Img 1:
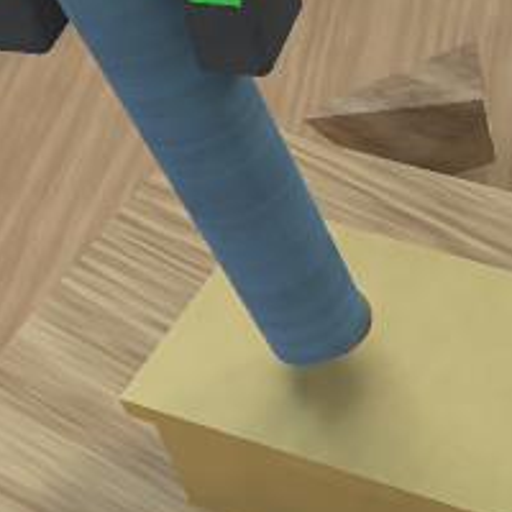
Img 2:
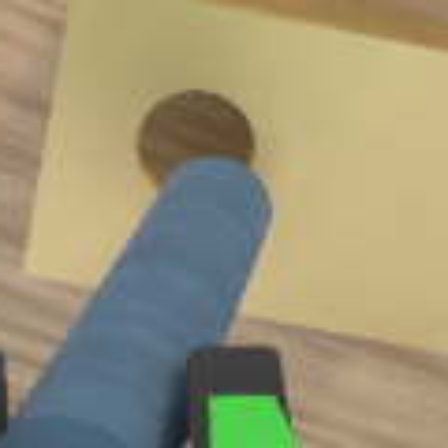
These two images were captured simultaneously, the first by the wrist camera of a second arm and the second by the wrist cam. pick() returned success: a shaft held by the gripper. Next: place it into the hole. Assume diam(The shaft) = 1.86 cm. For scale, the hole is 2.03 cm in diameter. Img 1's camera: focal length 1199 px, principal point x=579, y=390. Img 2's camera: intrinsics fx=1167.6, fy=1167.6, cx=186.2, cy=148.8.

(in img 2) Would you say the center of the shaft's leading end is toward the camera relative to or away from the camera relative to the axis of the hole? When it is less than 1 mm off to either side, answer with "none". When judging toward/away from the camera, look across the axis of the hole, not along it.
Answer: away

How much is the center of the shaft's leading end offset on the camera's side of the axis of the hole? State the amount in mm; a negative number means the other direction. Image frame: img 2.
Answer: -8.1
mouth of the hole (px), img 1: x=319, y=320
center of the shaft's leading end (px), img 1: x=318, y=326
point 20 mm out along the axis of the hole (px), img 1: x=301, y=246
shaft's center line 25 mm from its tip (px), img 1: x=263, y=226
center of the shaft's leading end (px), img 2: x=216, y=209
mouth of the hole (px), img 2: x=195, y=147
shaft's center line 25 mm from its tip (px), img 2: x=183, y=273
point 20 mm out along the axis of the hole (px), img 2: x=197, y=190
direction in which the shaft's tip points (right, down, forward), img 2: [0.21, -0.33, 0.92]
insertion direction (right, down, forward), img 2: [0.00, -0.33, 0.94]
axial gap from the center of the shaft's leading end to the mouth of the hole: 8.0 mm
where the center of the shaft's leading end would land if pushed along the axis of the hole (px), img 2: x=214, y=191
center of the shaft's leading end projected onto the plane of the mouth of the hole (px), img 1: x=324, y=354

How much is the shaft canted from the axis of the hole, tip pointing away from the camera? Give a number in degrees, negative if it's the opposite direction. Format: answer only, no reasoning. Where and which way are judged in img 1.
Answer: -5

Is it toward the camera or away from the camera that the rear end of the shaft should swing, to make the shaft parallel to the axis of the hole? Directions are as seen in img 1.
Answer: toward

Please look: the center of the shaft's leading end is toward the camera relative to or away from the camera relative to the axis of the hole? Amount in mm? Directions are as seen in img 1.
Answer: 8.6 mm toward
